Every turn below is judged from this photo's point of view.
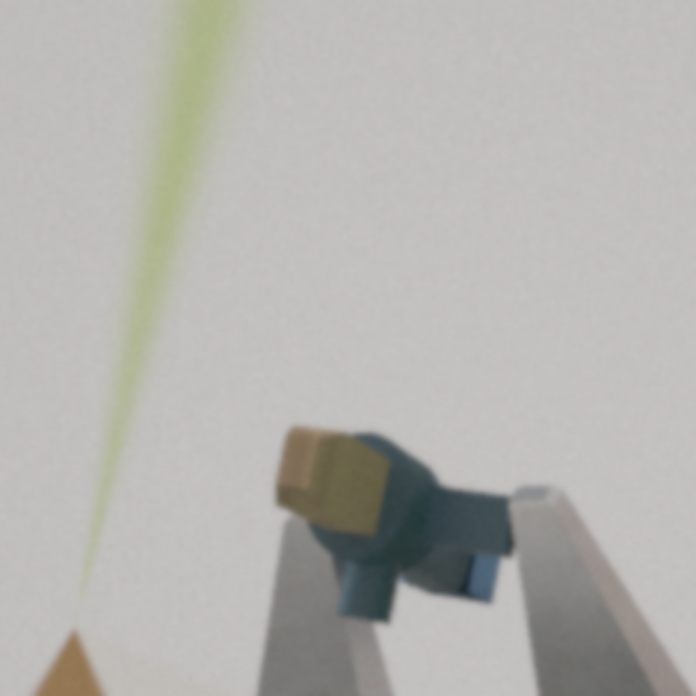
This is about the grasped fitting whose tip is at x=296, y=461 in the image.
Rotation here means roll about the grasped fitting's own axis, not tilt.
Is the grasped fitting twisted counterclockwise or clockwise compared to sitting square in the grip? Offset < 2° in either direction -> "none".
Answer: clockwise
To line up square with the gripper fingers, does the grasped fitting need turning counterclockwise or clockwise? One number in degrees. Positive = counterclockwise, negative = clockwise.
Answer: 11
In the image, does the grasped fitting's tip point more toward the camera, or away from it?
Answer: toward
